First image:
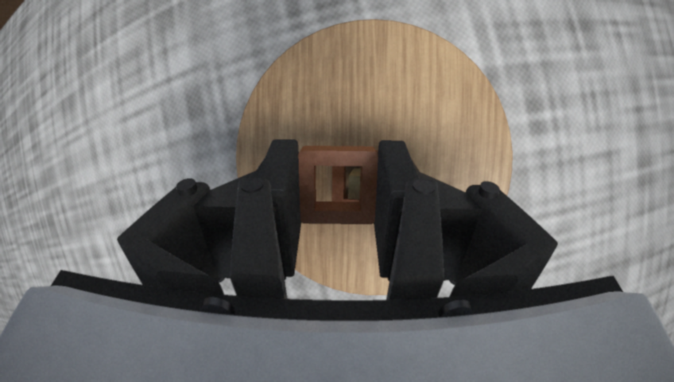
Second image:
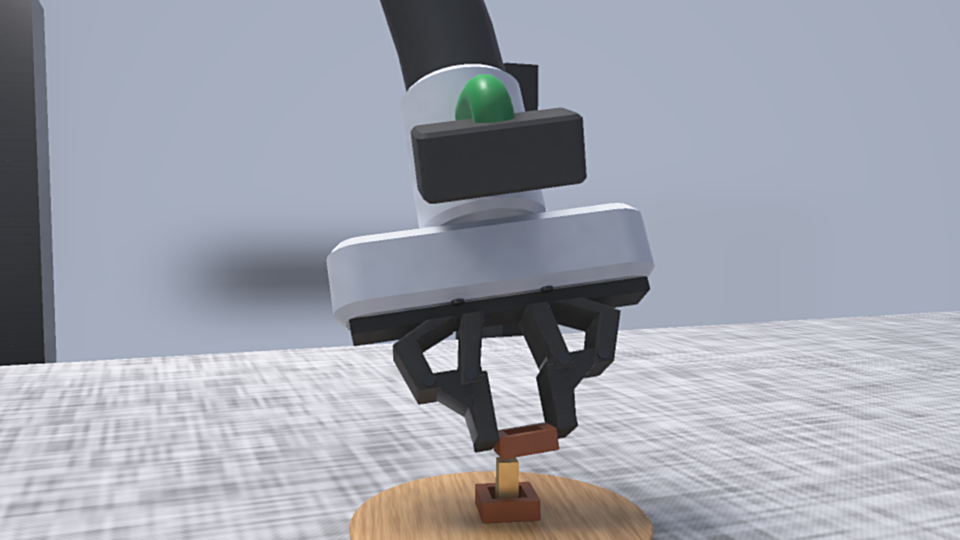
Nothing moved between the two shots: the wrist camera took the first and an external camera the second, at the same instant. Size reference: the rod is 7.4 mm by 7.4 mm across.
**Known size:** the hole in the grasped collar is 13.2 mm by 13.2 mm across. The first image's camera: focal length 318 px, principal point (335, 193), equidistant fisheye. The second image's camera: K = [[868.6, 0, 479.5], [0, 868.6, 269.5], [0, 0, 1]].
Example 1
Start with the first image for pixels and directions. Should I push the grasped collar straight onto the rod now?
No. Swing the grasped collar's rear end 7 degrees left and 8 degrees up in the image, pivoting on its leading end. Shift the grasped collar 6.4 mm right and 2.6 mm down in the image. Then guide it straight on.
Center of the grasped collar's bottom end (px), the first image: (338, 180)
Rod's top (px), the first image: (360, 187)
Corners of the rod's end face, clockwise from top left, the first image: (348, 175), (372, 176), (371, 199), (348, 198)
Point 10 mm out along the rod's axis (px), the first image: (357, 193)
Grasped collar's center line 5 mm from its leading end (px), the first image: (338, 186)
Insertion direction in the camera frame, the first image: [0.14, -0.19, 0.97]
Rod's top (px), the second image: (507, 459)
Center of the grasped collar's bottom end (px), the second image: (525, 450)
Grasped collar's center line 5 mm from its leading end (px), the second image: (523, 437)
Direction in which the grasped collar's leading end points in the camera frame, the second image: [0.14, 0.99, -0.04]
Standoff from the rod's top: 4.0 mm
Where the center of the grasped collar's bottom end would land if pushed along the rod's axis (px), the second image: (525, 461)
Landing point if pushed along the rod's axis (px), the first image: (339, 178)
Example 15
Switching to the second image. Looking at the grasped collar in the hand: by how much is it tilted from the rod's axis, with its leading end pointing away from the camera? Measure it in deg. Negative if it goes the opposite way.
-7
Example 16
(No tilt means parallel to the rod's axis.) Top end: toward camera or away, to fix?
toward
